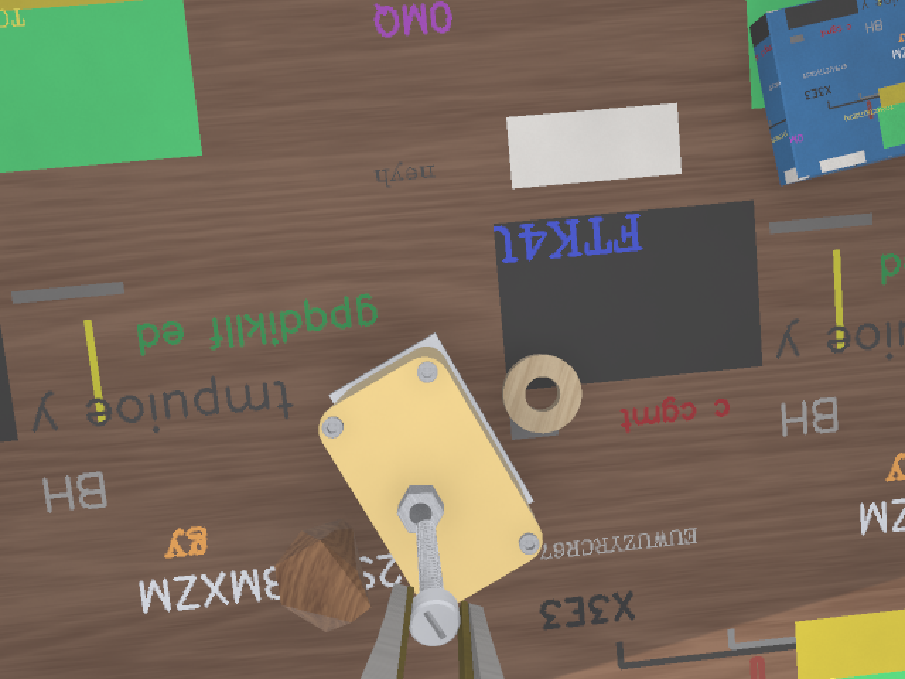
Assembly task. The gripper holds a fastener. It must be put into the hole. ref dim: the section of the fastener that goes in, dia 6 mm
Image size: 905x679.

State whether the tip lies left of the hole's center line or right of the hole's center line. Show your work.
Tip at (425,528), hole at (420,513)
Gap along the axis ≈ 3.3 mm
Pushed straight in, it lands at (425,523)
Its miss has a component of 5.7 px right
Scale that way ≈ 3.32 px/mm
Offset = 5.7 / 3.32 = 1.7 mm
Answer: Right

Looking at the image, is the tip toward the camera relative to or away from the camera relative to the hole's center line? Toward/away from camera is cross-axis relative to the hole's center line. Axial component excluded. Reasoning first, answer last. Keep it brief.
Tip at (425,528), hole at (420,513)
Gap along the axis ≈ 3.3 mm
Pushed straight in, it lands at (425,523)
Its miss has a component of 9.4 px away from the camera
Scale that way ≈ 3.23 px/mm
Offset = 9.4 / 3.23 = 2.9 mm
Answer: Away

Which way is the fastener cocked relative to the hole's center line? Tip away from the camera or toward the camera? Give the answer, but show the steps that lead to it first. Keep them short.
Tip at (425,528)
30 mm back along its center line: (431,593)
If it were straight, that would be at (423,581)
The difference has a component of 11.5 px away from the camera
At about 4.05 px/mm, that's 11.5 / 4.05 = 2.8 mm
Its tail end leans asin(2.8 / 30) = 5° that way, so its tip points toward the camera
Answer: Toward

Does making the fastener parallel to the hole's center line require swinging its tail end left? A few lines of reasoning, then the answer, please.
Tip at (425,528)
30 mm back along its center line: (431,593)
If it were straight, that would be at (423,581)
The difference has a component of 9.0 px right
At about 4.19 px/mm, that's 9.0 / 4.19 = 2.1 mm
Its tail end leans asin(2.1 / 30) = 4° that way, so its tip points left
Answer: Yes

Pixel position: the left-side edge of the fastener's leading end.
(415,528)

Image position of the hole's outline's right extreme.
(431,514)

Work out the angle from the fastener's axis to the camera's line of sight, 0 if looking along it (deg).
29°

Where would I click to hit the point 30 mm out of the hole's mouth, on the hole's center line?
(417,563)
